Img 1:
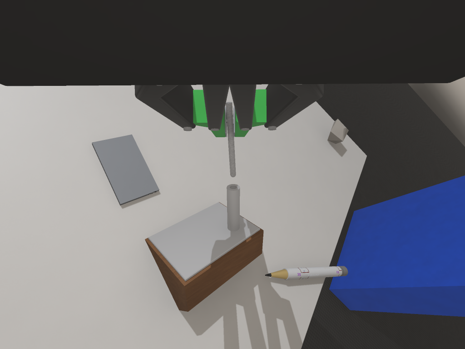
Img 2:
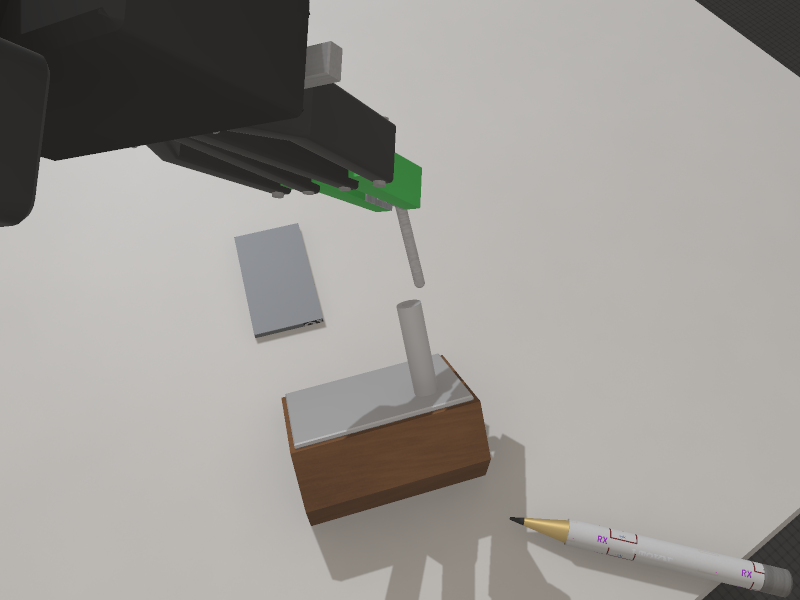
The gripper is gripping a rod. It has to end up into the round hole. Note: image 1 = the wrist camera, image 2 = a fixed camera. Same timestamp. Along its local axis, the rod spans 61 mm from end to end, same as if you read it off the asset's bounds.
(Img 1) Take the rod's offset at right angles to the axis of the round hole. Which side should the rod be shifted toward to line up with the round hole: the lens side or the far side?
the lens side

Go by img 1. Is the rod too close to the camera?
No.

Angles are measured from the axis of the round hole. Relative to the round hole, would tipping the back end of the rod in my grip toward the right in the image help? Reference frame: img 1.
Yes

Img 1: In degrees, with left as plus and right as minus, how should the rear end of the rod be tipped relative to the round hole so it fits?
-2.7°

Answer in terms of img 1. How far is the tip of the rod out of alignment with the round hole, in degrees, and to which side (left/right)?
2.7 degrees, right
